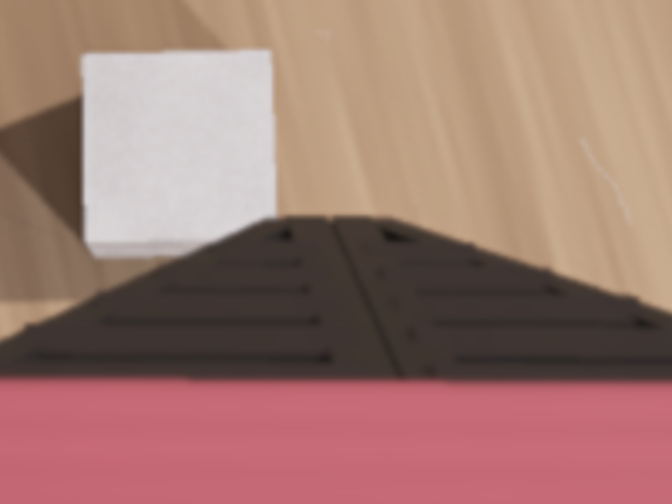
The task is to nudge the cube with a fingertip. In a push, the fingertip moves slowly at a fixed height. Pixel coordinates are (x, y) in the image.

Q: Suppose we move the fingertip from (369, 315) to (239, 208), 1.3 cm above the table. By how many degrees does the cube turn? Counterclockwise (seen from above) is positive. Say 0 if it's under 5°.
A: 0
